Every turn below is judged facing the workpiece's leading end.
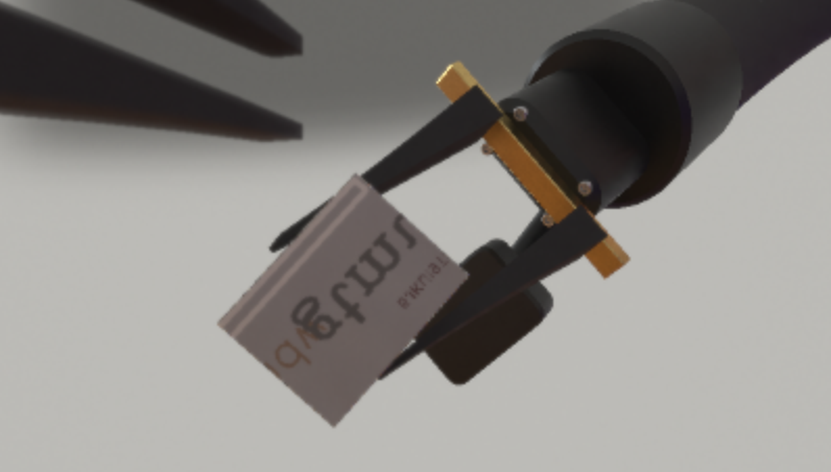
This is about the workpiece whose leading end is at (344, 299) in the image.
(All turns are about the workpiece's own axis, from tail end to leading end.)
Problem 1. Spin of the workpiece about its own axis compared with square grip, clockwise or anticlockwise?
Anticlockwise
